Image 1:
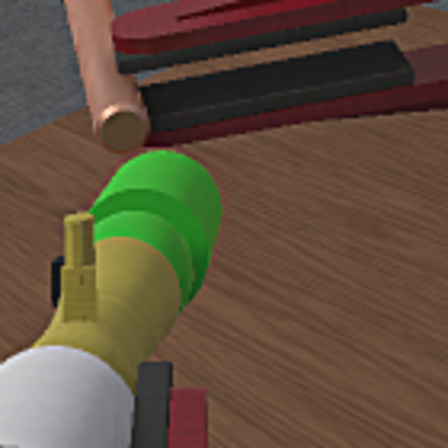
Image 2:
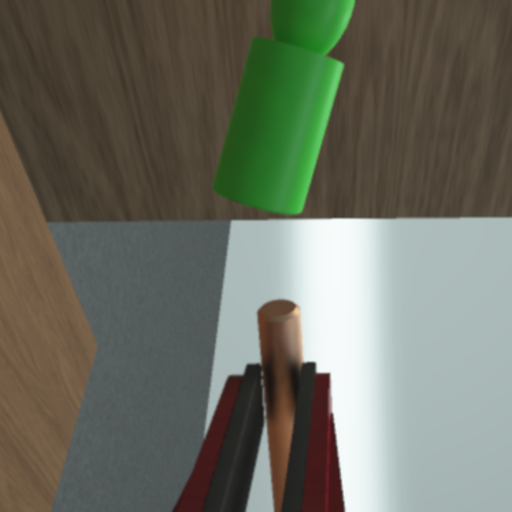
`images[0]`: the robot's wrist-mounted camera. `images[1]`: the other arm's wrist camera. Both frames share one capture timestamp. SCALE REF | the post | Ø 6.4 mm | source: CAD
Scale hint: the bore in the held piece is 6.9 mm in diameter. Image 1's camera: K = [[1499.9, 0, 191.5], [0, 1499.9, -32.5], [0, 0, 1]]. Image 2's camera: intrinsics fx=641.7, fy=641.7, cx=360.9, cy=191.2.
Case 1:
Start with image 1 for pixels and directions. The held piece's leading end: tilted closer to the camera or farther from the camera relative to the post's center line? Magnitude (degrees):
Farther, 19°
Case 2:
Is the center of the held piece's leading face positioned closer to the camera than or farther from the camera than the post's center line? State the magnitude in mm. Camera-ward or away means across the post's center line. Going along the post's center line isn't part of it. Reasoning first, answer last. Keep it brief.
Image 1: leading end at (163, 208), post at (123, 130)
Image 2: leading end at (256, 200), post at (278, 307)
Let g be the gap along the axis, d the offset away from image 1's camera, and s the offset to the right in image 1
s ≈ 1.8 mm
In image 1 it looks 9.0 mm out along the axis: 0.43 g + 0.9 d - 0.01 s = 9.0
In image 2 it looks 14.3 mm out along the axis: 0.89 g + 0.02 d - 0.46 s = 14.3
Solving: g = 17.0 mm, d = 1.9 mm
So: Farther, 1.9 mm
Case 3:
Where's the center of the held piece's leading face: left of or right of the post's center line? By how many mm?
Right, 1.8 mm
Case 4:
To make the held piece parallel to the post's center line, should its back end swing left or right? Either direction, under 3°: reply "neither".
Right
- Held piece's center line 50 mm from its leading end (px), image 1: (93, 352)
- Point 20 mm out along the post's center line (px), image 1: (146, 212)
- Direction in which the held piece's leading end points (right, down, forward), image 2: [-0.28, 0.95, 0.10]
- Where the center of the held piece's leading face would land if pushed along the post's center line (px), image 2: (265, 314)
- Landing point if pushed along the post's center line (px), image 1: (142, 139)
